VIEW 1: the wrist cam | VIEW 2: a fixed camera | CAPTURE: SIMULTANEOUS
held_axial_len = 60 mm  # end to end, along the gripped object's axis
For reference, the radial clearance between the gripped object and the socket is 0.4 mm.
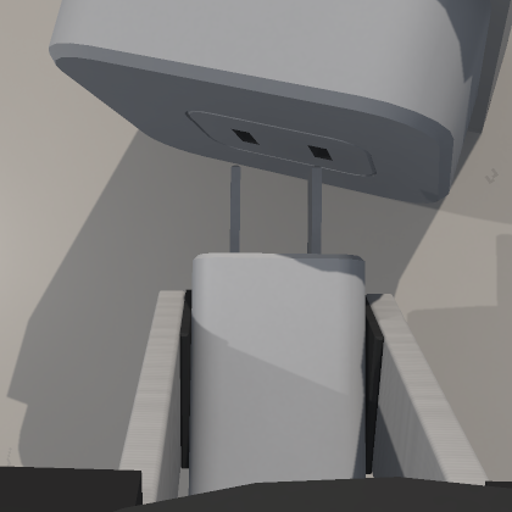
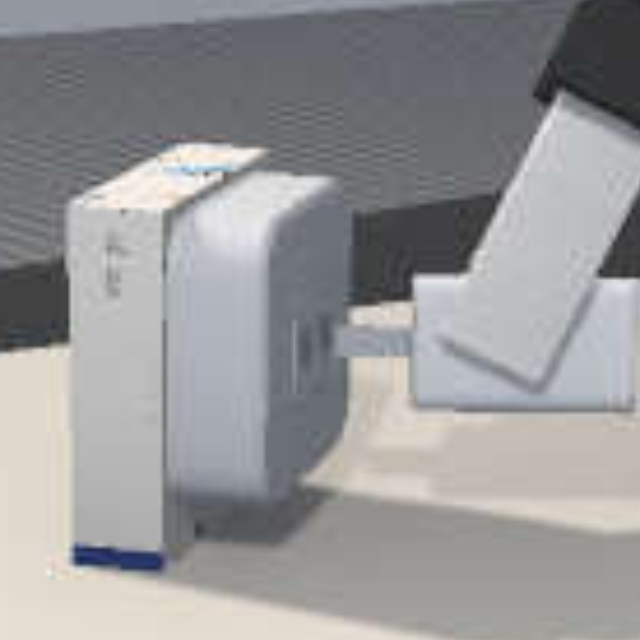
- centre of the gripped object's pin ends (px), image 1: (274, 169)
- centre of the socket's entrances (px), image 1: (282, 144)
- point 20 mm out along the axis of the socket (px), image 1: (248, 263)
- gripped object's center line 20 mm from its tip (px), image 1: (273, 292)
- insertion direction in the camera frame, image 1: [0.28, -0.96, -0.01]
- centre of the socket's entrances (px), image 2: (315, 339)
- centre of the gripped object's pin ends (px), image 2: (335, 340)
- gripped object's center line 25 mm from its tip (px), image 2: (461, 343)
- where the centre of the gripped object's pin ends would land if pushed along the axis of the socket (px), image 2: (315, 338)
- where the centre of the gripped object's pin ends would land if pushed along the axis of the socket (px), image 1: (282, 144)

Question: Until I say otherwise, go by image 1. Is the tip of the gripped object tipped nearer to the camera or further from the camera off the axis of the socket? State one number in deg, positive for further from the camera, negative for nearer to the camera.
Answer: 4

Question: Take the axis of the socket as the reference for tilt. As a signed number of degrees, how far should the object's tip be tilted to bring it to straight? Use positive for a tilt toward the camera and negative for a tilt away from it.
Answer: +4°

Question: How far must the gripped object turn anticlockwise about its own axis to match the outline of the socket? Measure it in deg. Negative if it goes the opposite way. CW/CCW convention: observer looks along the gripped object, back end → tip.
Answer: 15

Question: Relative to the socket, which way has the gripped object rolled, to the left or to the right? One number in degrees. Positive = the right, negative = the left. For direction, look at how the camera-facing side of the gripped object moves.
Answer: 15

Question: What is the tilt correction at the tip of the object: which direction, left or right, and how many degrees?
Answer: Right, 15°

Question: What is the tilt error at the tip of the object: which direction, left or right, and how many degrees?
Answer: Left, 15°

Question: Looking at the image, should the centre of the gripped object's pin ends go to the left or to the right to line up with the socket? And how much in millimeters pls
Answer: 0 mm
